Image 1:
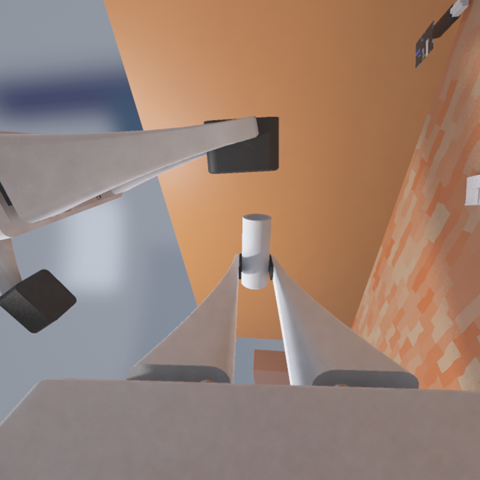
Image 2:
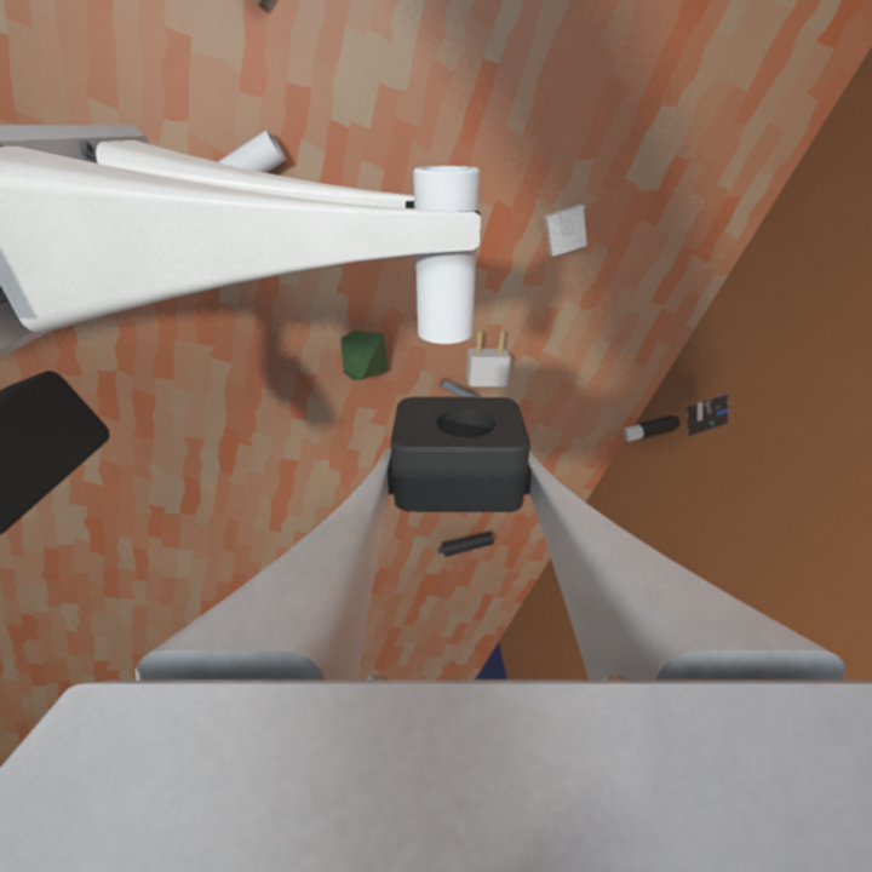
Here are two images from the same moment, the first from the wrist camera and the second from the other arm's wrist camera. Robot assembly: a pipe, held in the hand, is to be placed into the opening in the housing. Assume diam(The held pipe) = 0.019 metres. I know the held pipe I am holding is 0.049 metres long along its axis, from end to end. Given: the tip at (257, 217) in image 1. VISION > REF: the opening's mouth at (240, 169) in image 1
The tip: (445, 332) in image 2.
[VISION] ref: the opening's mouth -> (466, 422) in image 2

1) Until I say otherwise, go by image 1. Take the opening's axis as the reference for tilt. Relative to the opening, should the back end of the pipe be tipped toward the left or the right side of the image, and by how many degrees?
Toward the right side, 4 degrees
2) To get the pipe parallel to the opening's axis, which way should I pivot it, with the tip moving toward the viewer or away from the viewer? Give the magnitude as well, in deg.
0°
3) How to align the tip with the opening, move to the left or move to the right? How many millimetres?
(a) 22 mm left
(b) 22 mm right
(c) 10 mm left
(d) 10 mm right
c
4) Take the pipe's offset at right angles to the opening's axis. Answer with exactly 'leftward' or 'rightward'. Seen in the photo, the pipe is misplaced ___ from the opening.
rightward
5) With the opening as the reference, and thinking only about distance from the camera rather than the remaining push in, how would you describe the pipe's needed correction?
Further from the camera
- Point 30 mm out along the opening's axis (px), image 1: (242, 214)
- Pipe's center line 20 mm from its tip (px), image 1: (256, 245)
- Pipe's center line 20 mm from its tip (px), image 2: (445, 273)
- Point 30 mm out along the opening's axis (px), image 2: (469, 342)
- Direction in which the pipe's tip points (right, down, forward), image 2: [0.00, 0.82, 0.57]
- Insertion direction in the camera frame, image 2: [0.00, 0.86, 0.51]
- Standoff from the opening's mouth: 30 mm
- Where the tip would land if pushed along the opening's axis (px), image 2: (444, 410)
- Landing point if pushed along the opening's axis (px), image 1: (255, 169)
